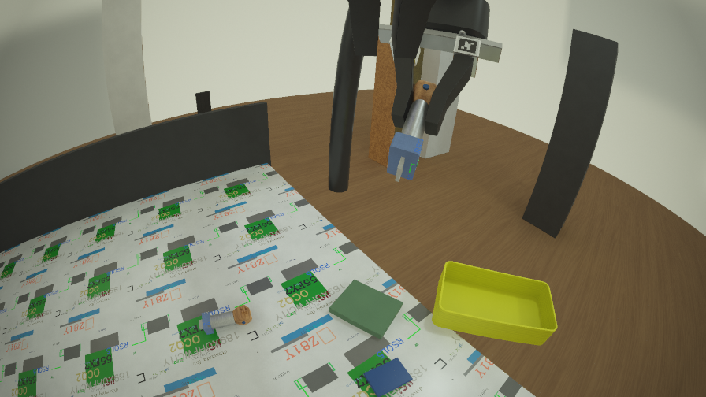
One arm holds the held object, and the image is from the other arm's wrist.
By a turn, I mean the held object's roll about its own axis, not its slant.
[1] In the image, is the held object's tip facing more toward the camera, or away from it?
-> Toward

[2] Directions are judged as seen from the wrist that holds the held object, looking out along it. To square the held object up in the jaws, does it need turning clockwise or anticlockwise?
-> Clockwise
